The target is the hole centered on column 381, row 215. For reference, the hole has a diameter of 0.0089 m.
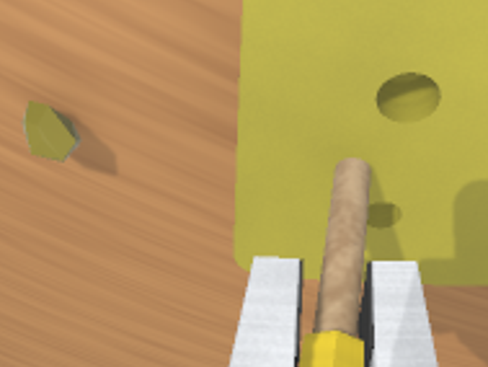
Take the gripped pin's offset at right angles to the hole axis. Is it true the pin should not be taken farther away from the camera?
No

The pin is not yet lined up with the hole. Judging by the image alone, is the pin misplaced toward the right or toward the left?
Toward the left

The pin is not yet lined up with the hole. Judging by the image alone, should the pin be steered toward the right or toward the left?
Toward the right

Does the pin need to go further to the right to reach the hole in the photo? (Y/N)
Y

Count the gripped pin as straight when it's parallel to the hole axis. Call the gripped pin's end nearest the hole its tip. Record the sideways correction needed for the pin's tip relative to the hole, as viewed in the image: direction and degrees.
Left, 5°
